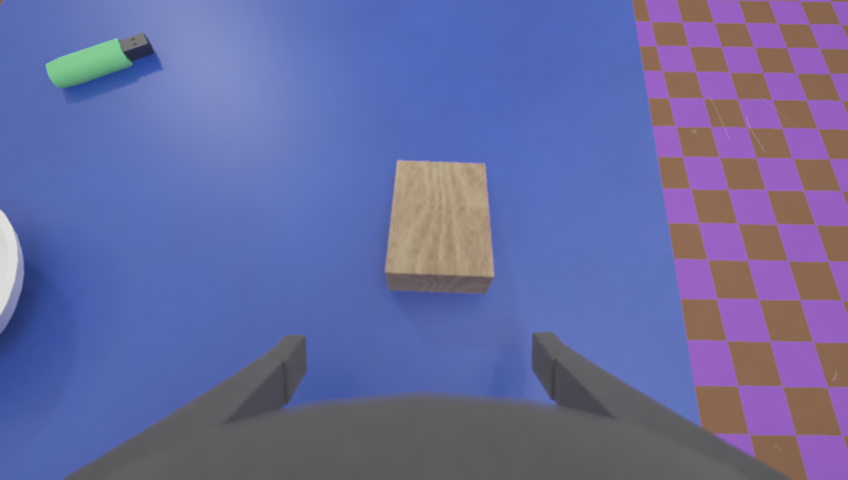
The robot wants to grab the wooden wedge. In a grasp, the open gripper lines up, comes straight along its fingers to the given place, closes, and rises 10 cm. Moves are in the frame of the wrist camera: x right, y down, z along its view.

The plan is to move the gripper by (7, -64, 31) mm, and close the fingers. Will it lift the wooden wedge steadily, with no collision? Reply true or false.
false

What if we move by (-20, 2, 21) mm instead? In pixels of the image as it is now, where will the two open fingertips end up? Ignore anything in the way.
(267, 344) and (464, 342)

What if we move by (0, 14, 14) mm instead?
(317, 382) and (522, 380)

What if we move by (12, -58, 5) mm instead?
(347, 178) and (564, 176)
